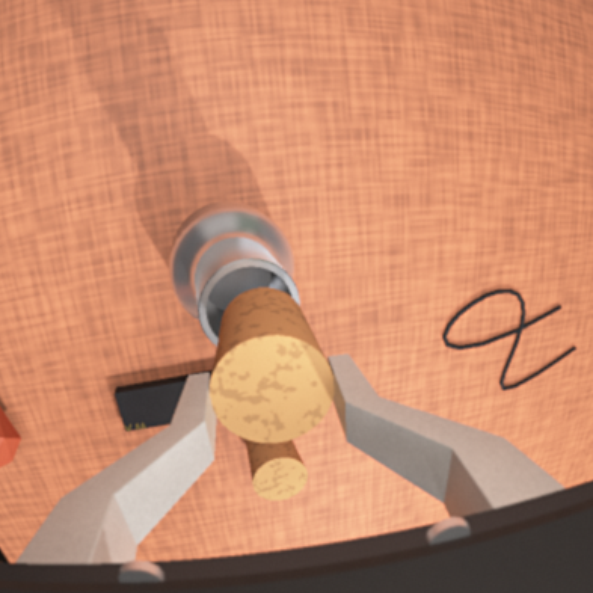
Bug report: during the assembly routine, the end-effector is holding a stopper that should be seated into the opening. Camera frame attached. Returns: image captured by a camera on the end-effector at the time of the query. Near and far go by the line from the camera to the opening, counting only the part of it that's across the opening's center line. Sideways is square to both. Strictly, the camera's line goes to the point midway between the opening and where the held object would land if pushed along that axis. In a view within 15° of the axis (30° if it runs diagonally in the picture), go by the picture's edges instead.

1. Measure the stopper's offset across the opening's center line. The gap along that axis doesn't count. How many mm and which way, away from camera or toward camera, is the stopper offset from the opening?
4.3 mm away from the camera.
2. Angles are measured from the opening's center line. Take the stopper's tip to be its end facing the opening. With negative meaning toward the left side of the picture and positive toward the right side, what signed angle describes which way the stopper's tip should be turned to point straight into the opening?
-7°
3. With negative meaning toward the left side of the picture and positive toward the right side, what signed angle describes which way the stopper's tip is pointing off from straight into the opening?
+7°
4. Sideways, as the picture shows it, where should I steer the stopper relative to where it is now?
Further left
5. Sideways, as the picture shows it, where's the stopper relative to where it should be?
Too far right
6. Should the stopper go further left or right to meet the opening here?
left
